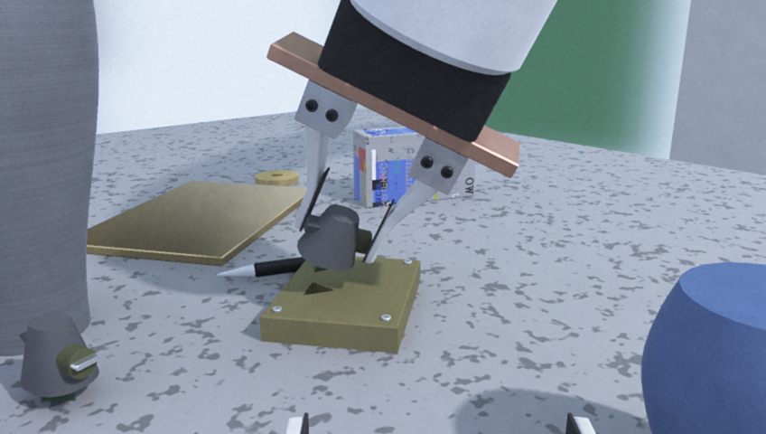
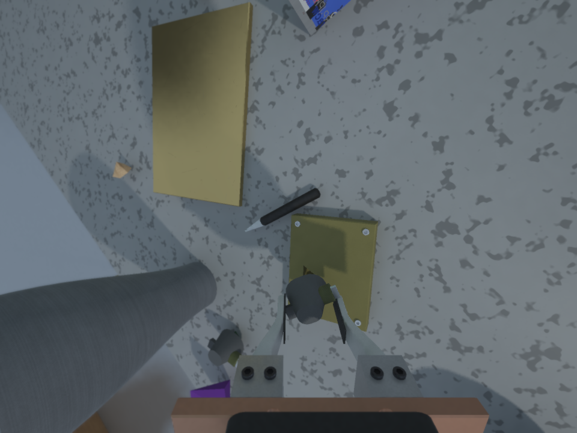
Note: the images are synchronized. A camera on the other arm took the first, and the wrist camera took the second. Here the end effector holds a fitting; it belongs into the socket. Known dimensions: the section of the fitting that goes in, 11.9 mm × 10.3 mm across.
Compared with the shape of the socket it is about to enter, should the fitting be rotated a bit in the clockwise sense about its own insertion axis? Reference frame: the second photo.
Yes
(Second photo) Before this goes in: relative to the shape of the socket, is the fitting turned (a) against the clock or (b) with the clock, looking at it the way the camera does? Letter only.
a
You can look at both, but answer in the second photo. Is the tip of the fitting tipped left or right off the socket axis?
left
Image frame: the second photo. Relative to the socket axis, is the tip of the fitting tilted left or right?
left
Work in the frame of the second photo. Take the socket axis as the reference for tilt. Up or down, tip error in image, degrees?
Up 10°
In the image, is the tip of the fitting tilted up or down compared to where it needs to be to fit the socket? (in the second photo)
up
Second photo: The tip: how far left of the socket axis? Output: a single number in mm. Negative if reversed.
-2
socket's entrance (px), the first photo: [316, 288]
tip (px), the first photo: [320, 265]
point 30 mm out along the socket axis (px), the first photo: [313, 223]
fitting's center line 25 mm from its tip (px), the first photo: [340, 220]
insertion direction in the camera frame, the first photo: [0.01, 0.95, 0.30]
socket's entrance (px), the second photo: [308, 276]
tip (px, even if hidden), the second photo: [305, 284]
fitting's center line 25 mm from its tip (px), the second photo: [308, 310]
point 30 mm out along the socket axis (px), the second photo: [290, 294]
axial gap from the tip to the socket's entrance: 11 mm
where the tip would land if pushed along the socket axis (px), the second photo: [311, 277]
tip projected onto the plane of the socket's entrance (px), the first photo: [321, 289]
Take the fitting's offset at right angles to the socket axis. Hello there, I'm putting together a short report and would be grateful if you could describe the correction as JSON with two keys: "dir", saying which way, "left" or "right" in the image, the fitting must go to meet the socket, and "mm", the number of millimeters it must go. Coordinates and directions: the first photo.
{"dir": "left", "mm": 2}
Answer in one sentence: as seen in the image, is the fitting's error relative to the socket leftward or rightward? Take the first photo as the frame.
Its error is rightward.
